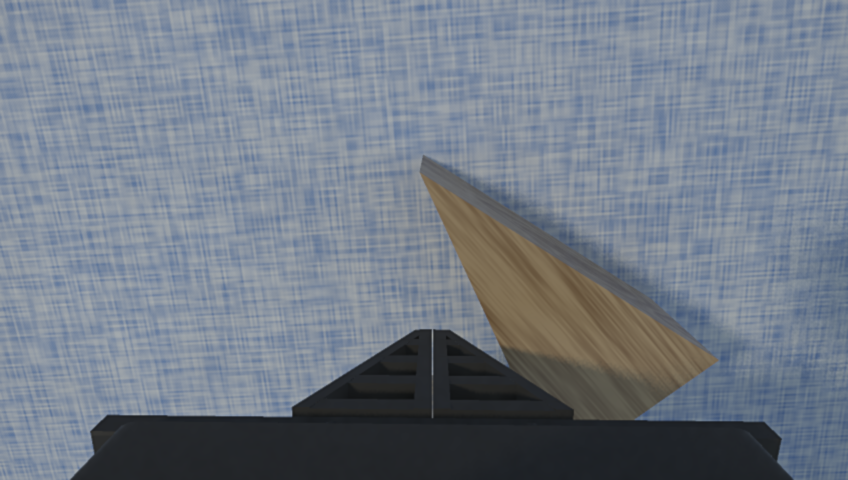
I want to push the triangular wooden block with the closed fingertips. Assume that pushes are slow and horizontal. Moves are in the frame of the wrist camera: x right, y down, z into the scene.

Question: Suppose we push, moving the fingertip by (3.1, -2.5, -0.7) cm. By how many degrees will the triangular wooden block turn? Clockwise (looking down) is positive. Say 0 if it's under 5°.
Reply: 43
